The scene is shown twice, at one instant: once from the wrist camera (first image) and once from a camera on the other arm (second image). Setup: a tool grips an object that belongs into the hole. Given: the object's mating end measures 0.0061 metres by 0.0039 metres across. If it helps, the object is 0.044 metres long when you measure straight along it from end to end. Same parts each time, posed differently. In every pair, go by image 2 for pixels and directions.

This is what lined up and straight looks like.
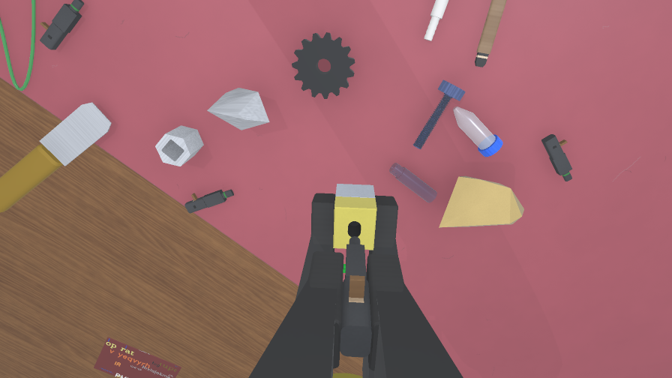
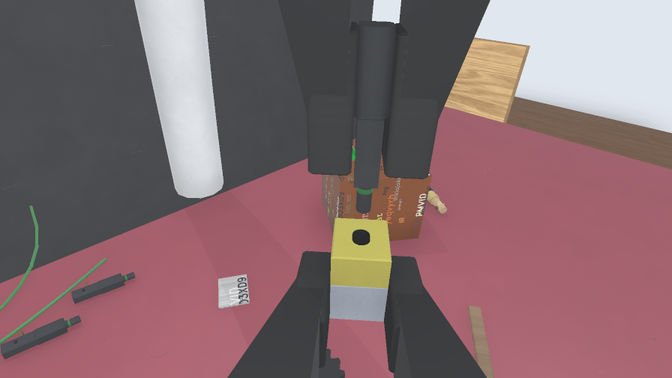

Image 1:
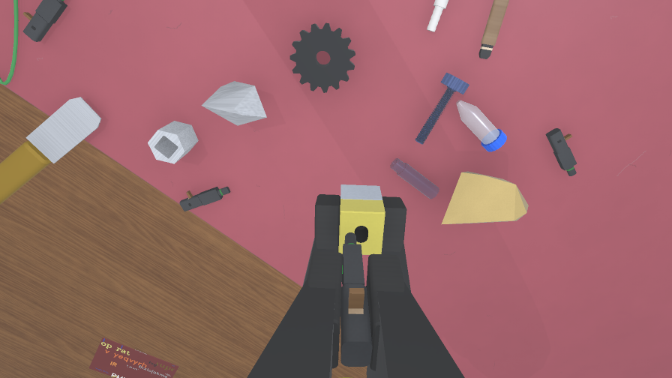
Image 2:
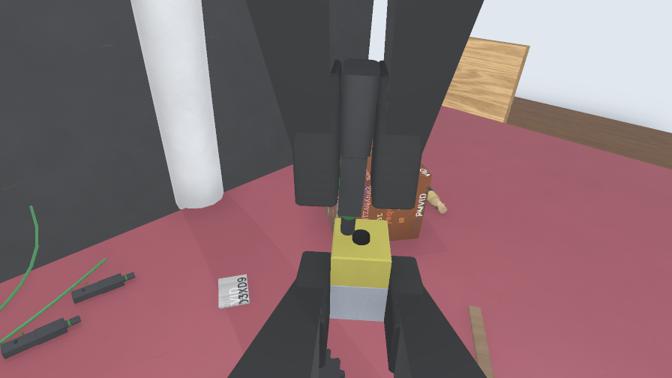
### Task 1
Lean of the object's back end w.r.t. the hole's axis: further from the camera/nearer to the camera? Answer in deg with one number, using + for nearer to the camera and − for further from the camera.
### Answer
7
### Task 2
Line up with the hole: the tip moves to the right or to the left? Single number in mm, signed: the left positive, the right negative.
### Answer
-4
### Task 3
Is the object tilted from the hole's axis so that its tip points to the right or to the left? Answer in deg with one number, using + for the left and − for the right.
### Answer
2
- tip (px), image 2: (347, 228)
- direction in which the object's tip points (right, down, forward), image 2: [-0.04, 0.79, 0.61]

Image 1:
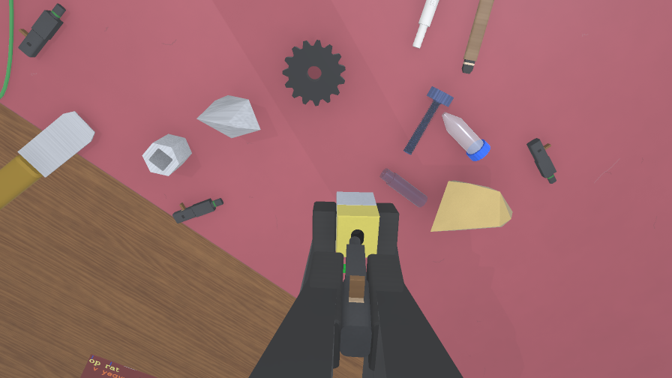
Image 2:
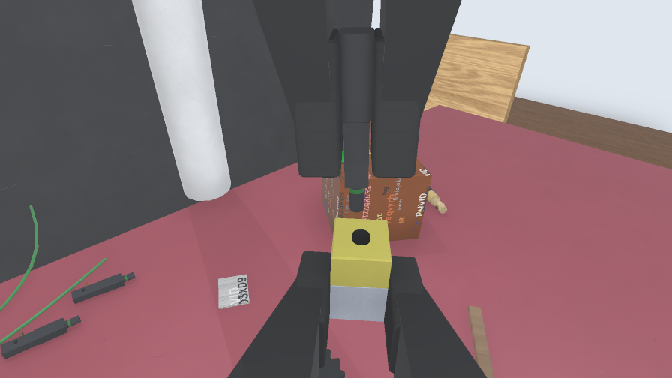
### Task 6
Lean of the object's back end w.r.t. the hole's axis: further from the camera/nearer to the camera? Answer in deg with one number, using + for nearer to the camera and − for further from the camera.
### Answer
1
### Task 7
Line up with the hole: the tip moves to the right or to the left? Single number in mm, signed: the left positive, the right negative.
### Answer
-2
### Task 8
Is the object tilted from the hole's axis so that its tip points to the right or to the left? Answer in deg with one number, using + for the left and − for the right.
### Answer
-3
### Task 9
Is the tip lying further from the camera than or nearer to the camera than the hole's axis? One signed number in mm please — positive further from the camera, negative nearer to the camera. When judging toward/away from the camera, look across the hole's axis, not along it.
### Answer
2
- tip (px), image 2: (356, 206)
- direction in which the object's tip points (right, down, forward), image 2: [0.03, 0.85, 0.53]

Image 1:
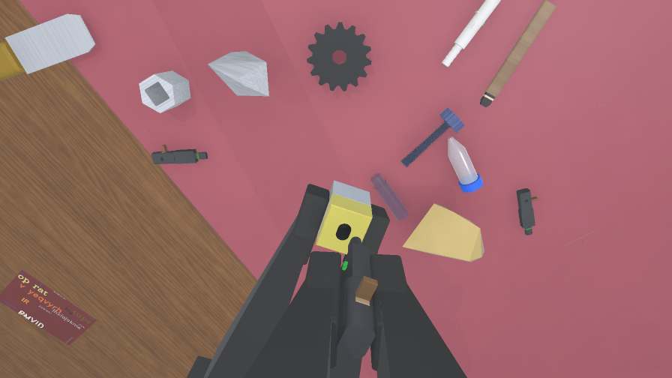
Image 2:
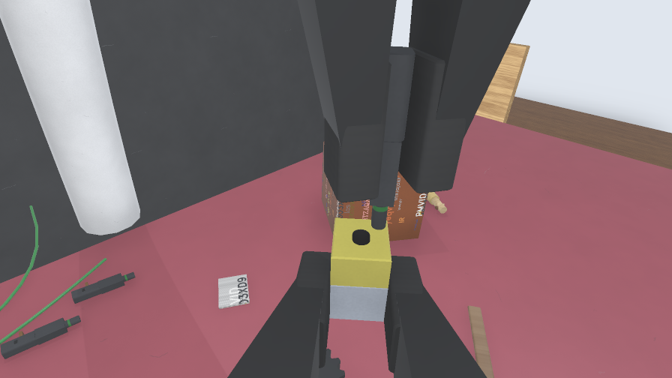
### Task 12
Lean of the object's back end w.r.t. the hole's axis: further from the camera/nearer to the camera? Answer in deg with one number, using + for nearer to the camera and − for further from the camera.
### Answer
0
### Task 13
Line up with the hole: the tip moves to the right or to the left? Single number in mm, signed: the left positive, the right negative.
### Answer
4
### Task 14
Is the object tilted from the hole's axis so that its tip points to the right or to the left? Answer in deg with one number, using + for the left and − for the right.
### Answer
0
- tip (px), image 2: (378, 223)
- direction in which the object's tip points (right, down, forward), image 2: [-0.02, 0.86, 0.52]

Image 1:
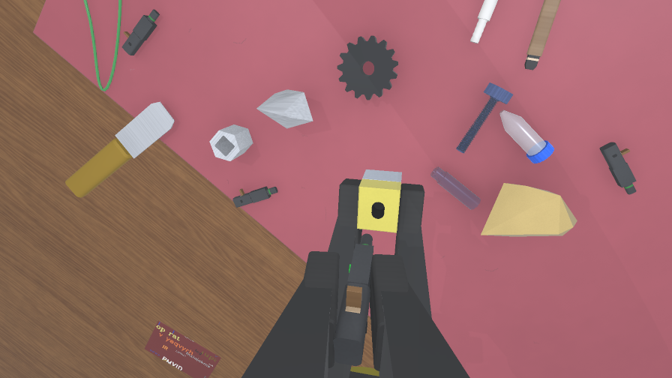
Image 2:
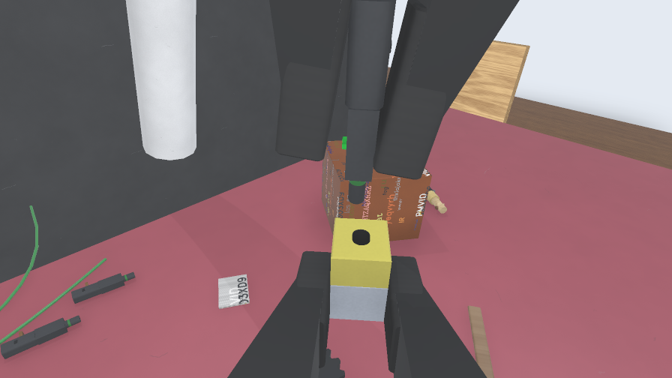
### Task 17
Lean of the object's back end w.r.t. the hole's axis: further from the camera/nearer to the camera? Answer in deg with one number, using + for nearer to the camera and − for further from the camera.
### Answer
10
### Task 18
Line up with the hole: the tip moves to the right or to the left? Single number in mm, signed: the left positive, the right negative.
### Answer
-2
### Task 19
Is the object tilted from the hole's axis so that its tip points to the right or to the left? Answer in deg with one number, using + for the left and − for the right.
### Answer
1
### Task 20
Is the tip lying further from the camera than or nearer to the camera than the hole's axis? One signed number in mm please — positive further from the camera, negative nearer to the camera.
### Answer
-5
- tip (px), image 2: (356, 196)
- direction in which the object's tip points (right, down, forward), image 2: [-0.02, 0.76, 0.65]

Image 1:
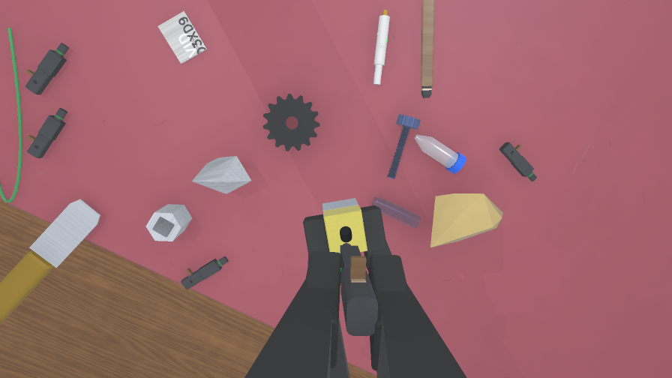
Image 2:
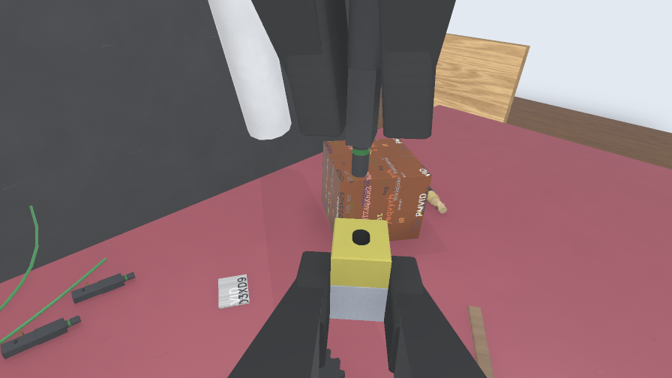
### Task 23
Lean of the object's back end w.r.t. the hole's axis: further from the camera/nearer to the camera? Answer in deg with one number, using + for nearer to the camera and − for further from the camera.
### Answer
-1
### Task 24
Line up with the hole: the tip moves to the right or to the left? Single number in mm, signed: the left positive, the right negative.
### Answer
-2
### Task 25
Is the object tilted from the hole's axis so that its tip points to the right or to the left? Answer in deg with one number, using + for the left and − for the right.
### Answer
0
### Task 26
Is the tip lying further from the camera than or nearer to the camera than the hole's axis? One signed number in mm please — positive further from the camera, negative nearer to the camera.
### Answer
1
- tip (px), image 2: (359, 172)
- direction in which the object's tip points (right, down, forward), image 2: [-0.02, 0.86, 0.50]
